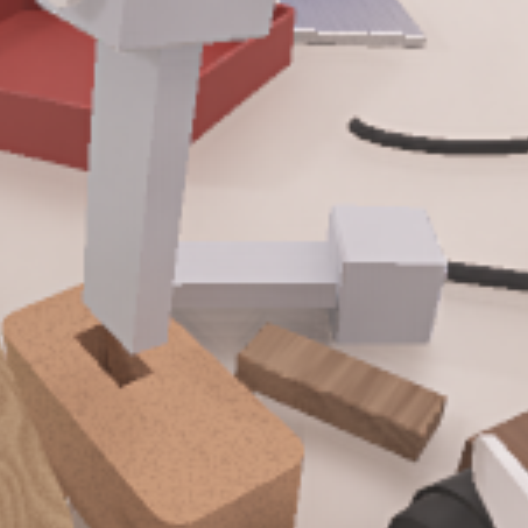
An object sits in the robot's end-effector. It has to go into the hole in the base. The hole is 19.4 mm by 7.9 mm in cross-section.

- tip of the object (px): (123, 322)
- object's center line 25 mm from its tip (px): (132, 210)
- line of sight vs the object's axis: 53.7°
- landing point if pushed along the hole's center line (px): (126, 357)
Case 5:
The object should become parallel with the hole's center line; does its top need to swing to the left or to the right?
left
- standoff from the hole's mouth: 9 mm
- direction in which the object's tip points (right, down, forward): [-0.15, 0.68, 0.71]
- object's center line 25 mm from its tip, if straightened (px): (117, 213)
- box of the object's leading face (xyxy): [82, 292, 166, 355]
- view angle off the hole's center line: 49.2°
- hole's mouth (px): (112, 353)
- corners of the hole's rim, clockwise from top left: (72, 335), (105, 321), (154, 372), (120, 388)
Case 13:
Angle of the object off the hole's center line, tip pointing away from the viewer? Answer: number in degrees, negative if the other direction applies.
-2.3
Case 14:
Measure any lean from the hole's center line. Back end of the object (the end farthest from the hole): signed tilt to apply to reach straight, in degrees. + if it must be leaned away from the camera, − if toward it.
-2.3°
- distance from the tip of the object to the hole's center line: 3 mm
